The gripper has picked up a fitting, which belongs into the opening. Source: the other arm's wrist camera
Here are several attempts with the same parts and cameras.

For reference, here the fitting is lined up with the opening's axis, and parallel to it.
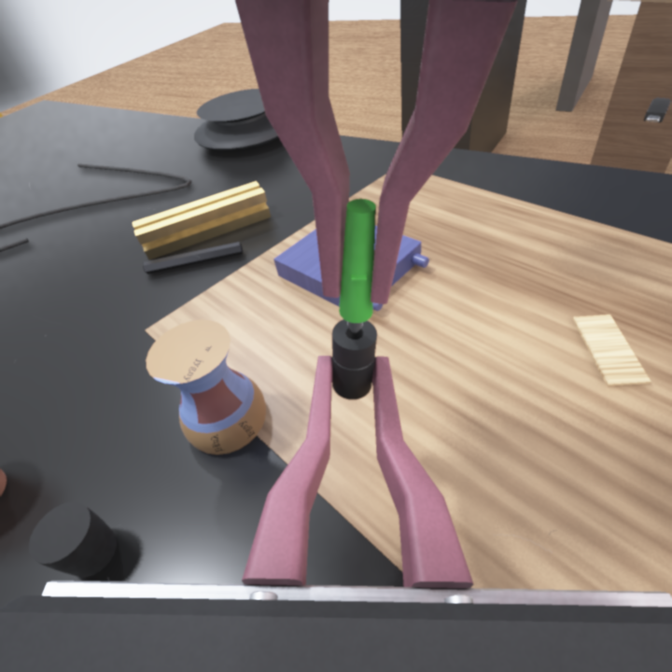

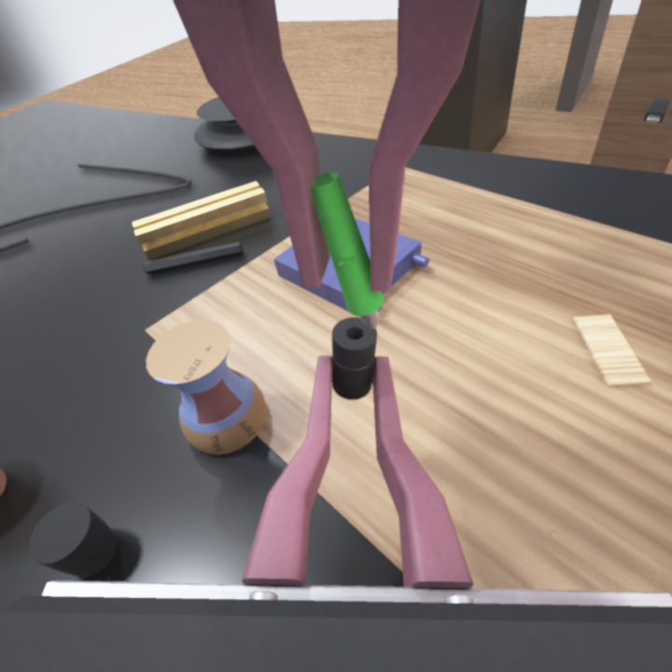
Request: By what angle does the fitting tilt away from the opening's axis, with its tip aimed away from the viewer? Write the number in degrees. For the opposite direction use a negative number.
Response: -5

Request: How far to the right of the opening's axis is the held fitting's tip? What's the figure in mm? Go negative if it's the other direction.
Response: 4.7

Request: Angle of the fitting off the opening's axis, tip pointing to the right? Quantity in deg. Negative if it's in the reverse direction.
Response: 19
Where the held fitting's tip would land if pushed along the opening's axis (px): (370, 355)

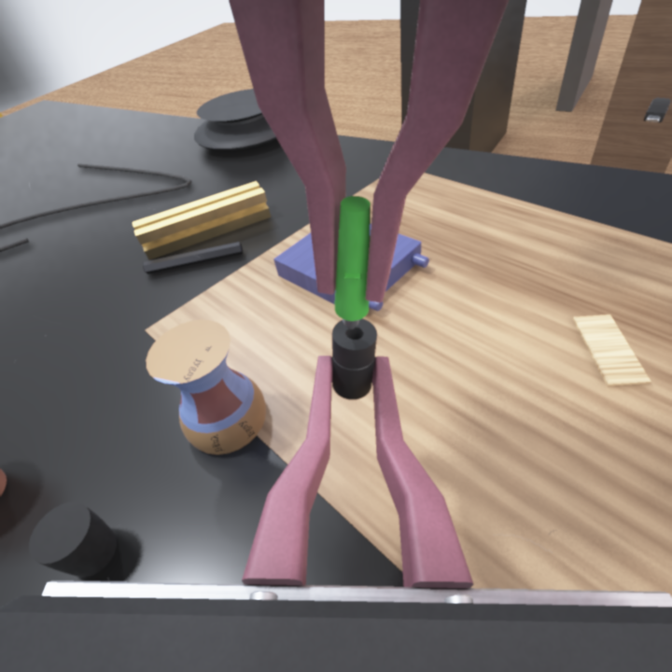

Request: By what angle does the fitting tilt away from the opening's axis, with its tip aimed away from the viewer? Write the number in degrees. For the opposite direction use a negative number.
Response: 3

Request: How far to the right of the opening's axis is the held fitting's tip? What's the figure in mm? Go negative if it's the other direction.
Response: -1.2

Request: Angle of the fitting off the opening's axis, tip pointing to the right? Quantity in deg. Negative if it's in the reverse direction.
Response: 0
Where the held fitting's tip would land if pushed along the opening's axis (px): (350, 333)

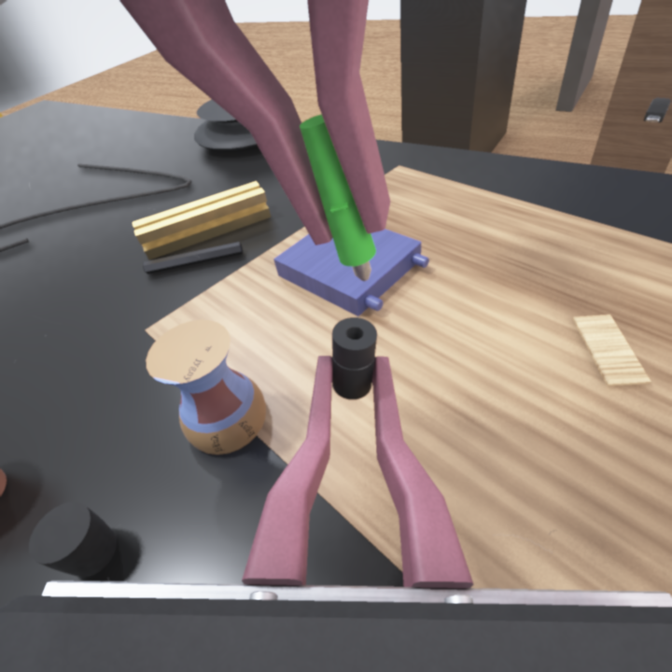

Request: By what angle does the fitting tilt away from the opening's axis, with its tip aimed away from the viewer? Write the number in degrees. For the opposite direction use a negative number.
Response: -2

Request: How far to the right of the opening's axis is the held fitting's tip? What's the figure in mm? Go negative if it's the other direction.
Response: 1.8

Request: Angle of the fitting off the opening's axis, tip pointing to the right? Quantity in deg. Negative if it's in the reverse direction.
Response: 17
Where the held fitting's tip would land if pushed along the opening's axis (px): (361, 333)

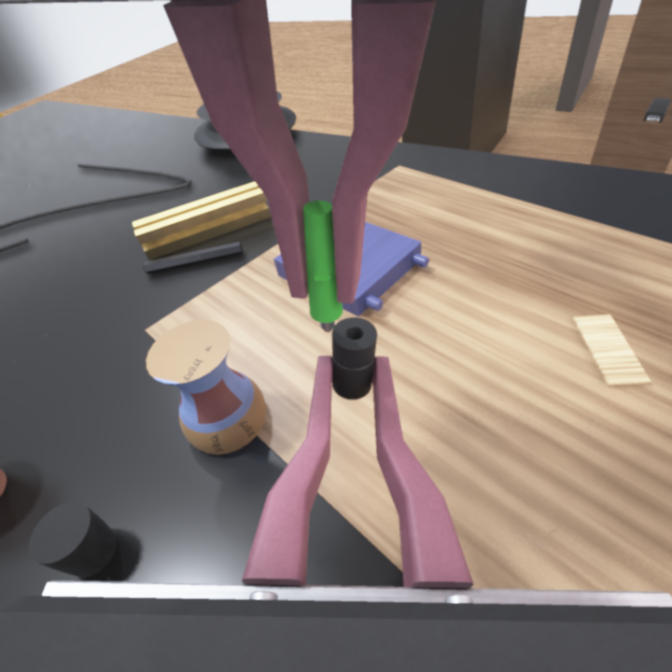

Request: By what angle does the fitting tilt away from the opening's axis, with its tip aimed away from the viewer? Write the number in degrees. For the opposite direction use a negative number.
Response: 0

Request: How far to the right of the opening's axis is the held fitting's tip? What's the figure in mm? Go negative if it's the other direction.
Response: -7.6

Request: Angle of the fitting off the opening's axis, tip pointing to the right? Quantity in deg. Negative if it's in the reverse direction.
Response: 3
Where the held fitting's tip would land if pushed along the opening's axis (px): (327, 330)
